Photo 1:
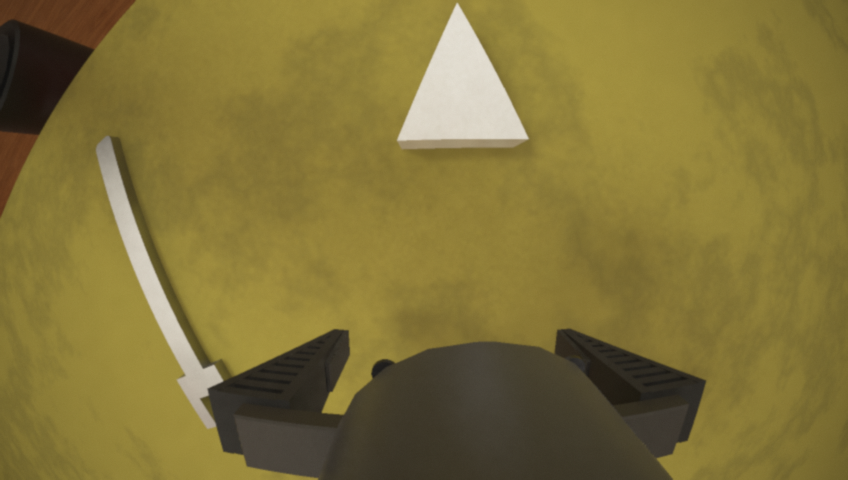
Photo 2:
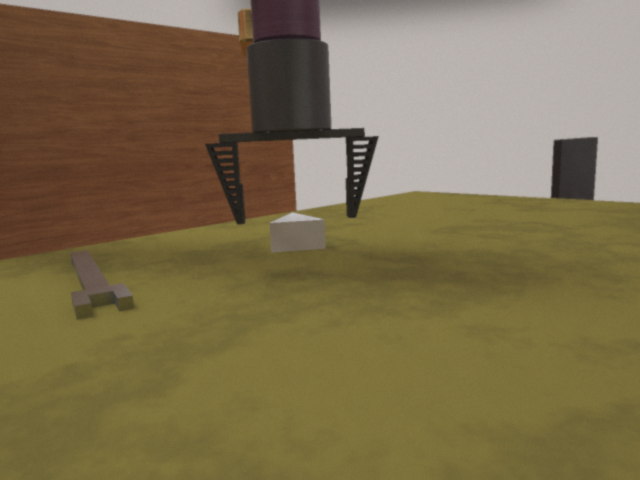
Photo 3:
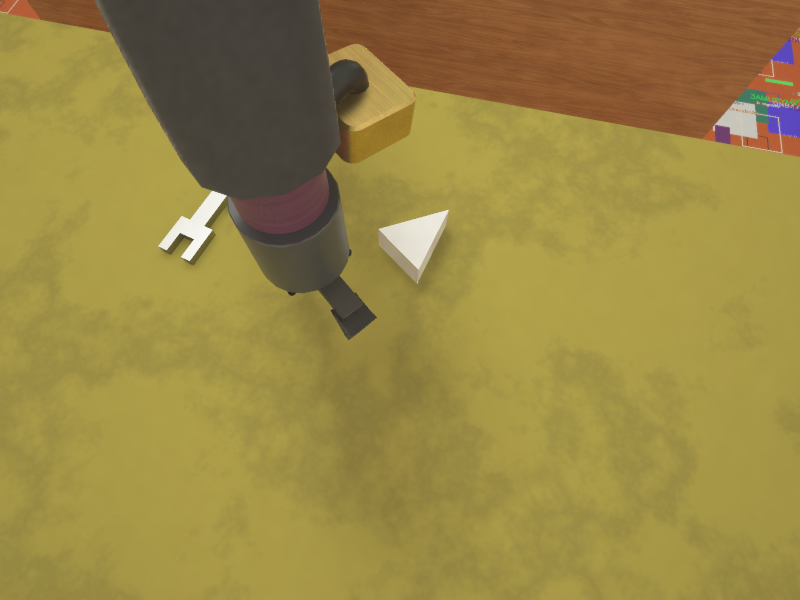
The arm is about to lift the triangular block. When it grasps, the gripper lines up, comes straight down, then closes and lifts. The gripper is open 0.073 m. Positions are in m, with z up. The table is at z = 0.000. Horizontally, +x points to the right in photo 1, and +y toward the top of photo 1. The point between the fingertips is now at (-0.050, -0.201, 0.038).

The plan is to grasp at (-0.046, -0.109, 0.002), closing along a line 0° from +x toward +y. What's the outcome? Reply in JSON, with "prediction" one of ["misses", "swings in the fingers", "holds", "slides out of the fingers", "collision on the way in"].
{"prediction": "holds"}
